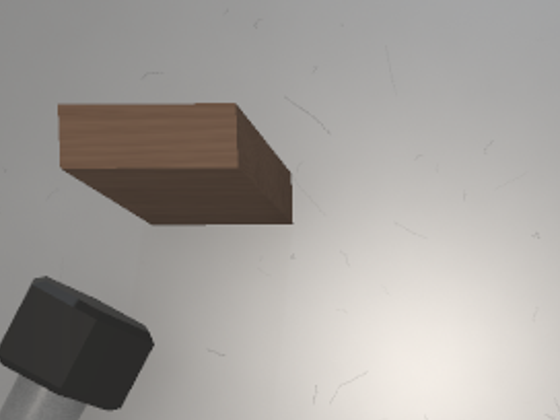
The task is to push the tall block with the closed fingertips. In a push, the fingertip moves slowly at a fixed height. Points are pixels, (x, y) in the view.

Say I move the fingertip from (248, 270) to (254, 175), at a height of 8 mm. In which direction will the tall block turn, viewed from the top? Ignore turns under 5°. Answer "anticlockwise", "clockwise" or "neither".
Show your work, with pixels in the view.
In the view, it goes mostly up.
The center of mass is at (189, 171). Projected to the push's height, it's at (215, 193).
The push's line passes right of the center of mass.
Pushing up, right of the center of mass, turns it counterclockwise.
Answer: anticlockwise
